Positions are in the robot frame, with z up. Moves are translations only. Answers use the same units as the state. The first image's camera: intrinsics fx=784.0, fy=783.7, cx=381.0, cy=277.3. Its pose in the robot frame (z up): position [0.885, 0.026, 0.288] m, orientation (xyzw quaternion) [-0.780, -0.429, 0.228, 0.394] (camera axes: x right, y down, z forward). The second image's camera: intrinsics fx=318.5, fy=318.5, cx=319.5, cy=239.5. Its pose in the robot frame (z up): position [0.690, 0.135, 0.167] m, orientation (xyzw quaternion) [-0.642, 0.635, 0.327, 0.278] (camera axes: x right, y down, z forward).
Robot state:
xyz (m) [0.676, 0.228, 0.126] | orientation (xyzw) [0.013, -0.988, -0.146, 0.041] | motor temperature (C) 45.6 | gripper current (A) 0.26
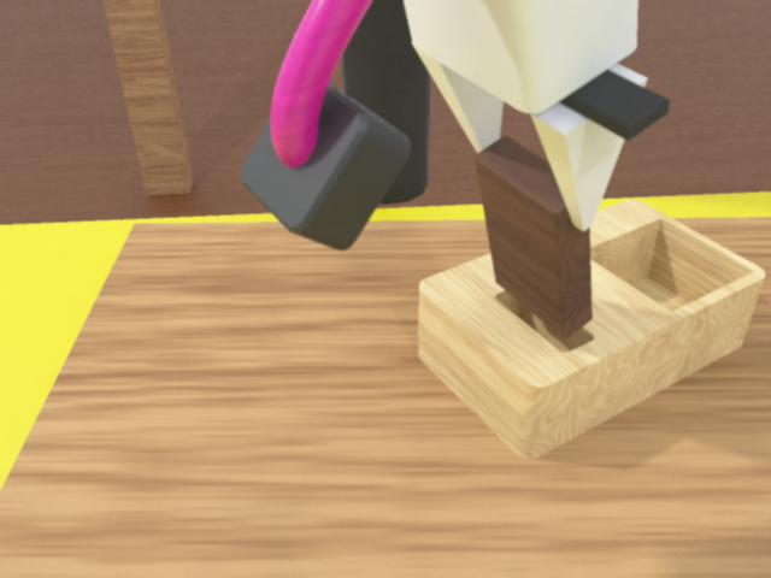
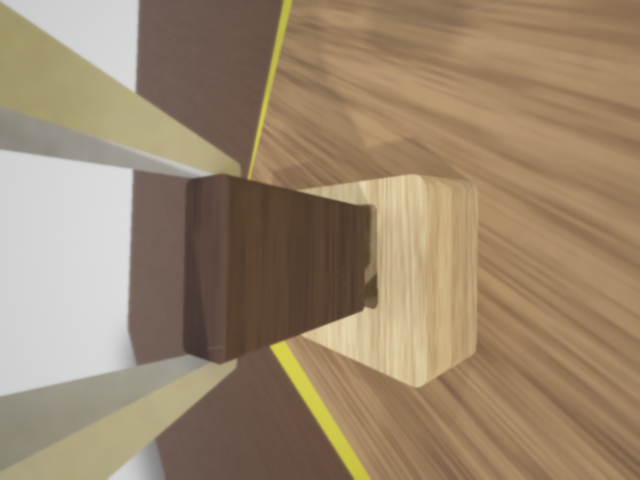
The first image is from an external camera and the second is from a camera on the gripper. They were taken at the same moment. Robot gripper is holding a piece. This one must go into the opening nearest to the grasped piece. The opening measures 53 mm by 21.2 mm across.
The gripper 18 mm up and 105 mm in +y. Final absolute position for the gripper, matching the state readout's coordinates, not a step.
[0.676, 0.333, 0.144]
